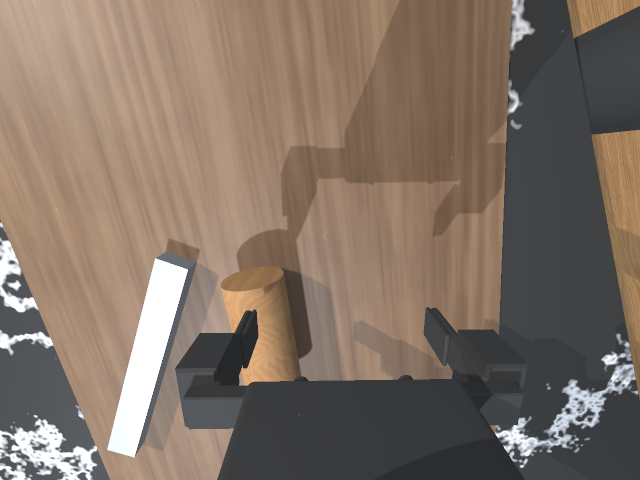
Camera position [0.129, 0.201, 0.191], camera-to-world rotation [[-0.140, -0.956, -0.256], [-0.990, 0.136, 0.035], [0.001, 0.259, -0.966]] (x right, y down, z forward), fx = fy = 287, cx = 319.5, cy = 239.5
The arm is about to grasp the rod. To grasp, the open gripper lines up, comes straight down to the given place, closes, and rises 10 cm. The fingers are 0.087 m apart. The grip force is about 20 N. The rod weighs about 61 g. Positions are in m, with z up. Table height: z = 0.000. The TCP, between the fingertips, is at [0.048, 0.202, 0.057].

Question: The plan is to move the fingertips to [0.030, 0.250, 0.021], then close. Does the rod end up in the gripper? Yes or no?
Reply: Yes
